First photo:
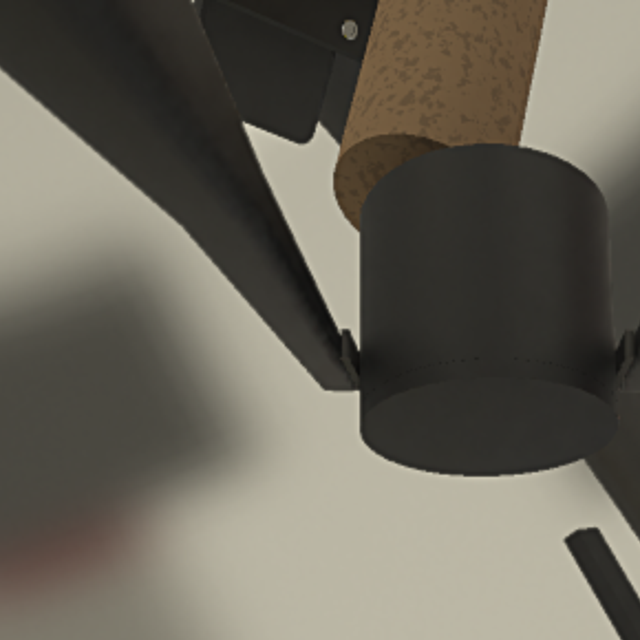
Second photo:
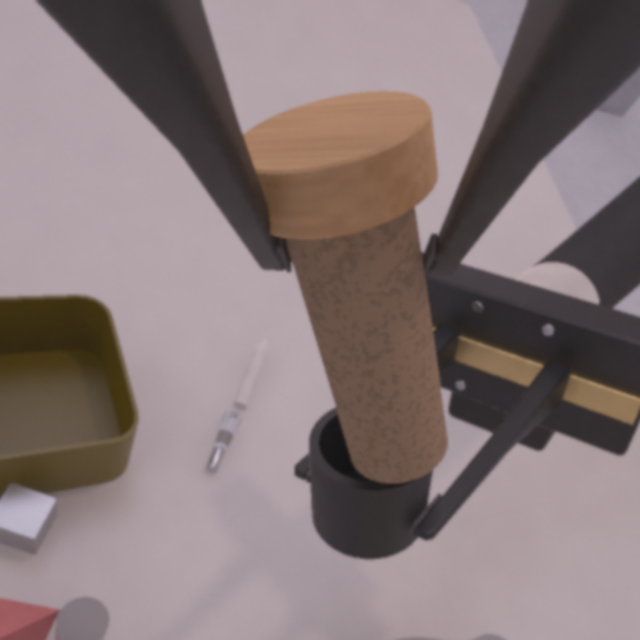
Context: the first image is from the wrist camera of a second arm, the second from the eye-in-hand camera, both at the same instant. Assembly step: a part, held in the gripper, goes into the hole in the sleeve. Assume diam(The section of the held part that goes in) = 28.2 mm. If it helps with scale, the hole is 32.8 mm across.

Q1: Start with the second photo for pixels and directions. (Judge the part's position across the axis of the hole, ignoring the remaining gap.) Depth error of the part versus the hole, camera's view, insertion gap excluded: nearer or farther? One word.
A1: nearer
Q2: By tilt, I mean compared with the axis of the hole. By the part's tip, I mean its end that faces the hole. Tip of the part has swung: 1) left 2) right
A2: 2
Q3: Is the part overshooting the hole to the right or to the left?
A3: right
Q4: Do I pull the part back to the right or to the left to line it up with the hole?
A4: left
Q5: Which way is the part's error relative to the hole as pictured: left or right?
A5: Right
